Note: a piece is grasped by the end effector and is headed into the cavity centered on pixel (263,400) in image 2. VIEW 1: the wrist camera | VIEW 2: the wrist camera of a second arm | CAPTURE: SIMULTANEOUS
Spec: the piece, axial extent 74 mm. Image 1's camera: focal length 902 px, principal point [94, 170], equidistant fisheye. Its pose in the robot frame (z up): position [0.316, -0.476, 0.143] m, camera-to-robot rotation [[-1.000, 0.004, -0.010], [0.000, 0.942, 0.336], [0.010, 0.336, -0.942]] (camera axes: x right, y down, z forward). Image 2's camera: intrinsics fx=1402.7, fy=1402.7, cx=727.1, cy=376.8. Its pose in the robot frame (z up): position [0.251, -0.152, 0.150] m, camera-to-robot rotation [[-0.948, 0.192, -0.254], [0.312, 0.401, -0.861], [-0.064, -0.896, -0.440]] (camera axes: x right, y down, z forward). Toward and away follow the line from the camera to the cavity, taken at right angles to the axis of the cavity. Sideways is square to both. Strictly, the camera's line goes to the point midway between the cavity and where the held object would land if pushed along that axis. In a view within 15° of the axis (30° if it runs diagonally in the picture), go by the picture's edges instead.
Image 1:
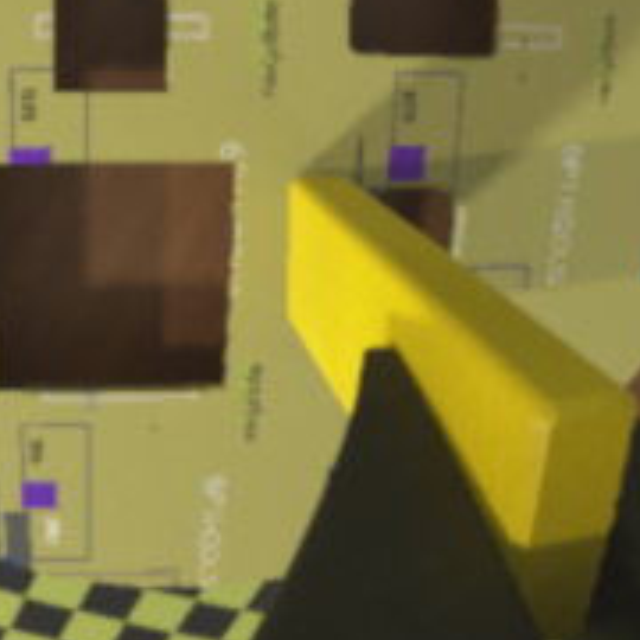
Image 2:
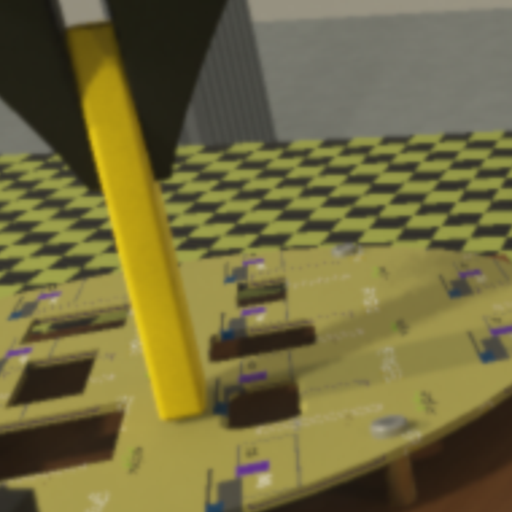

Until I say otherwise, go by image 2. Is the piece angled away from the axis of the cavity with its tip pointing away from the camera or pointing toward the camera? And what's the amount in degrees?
toward, 2°
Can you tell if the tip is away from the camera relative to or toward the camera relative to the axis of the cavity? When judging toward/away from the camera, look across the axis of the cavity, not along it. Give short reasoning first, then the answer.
Image 2: tip at [185, 405], cavity at [263, 400]
Image 1: tip at [316, 247], cavity at [409, 276]
Let g be the gap along the axis, d the offset away from image 2's camera, and s the offset to the right in image 2
s ≈ -14.4 mm
In image 2 it looks 2.4 mm out along the axis: 0.95 g + 0.31 d + 0.01 s = 2.4
In image 1 it looks -12.2 mm out along the axis: 0.48 g - 0.66 d + 0.58 s = -12.2
Solving: g = 0.6 mm, d = 6.3 mm
Final answer: away
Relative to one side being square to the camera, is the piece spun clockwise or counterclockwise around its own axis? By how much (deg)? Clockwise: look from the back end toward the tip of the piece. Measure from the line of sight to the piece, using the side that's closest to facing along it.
clockwise, 5°
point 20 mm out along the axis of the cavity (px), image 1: [459, 329]
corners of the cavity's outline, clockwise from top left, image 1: [372, 189], [461, 188], [440, 356], [356, 361]
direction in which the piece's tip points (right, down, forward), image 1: [-0.01, -0.19, 0.98]
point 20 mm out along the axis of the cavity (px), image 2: [241, 305]
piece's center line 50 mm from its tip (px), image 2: [124, 155]
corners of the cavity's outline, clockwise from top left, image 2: [228, 386], [297, 374], [301, 415], [225, 430]
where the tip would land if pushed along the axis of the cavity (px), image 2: [185, 407]
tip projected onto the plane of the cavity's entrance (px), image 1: [315, 246]
